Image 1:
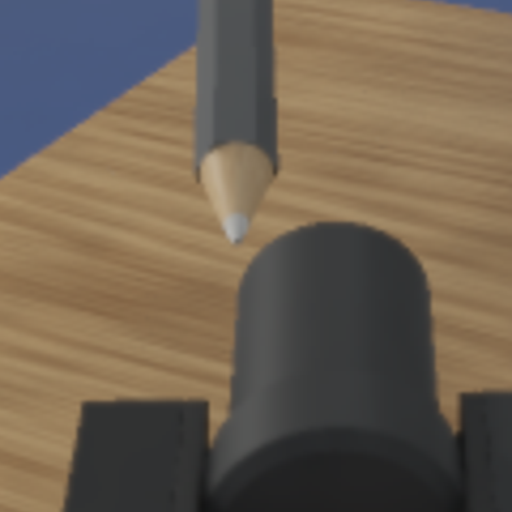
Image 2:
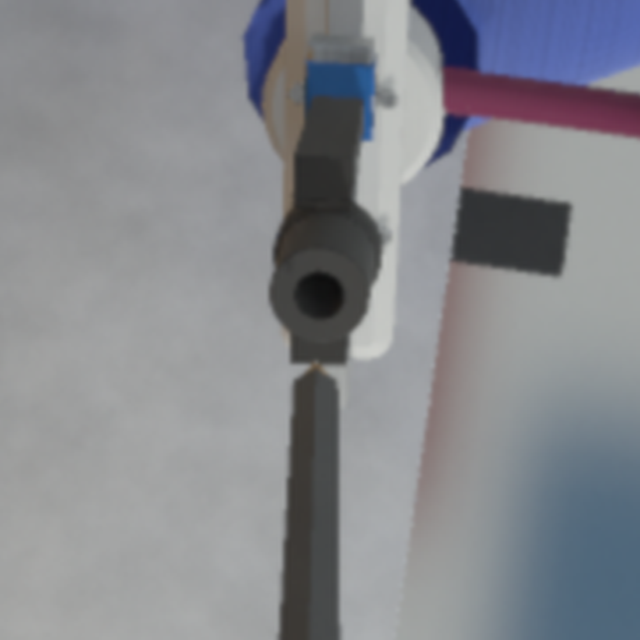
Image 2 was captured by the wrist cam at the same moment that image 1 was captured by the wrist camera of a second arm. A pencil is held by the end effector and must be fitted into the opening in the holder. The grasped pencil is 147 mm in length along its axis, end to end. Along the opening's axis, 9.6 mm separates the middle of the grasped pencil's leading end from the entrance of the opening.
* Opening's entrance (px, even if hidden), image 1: (334, 299)
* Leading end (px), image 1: (236, 242)
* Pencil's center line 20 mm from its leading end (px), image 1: (236, 129)
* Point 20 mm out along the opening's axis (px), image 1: (334, 185)
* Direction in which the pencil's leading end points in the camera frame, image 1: [0.13, 0.47, -0.87]
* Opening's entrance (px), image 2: (319, 295)
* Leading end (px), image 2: (316, 364)
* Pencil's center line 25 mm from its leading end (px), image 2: (314, 424)
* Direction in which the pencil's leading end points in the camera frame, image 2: [-0.11, -0.42, 0.90]
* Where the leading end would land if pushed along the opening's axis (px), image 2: (319, 345)
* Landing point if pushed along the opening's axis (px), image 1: (232, 300)
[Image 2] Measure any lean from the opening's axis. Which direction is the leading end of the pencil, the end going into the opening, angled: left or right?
left
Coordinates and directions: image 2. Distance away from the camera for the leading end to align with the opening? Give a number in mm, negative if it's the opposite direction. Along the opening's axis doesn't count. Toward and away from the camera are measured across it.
-9.6
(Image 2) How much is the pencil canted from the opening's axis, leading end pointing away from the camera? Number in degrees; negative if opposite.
-2
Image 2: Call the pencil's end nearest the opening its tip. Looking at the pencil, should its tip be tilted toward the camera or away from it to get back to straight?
away
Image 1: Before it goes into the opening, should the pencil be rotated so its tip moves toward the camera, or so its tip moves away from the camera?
It should be rotated so its tip moves toward the camera.
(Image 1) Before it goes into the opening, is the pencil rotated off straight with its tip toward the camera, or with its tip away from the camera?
It's rotated with its tip away from the camera.
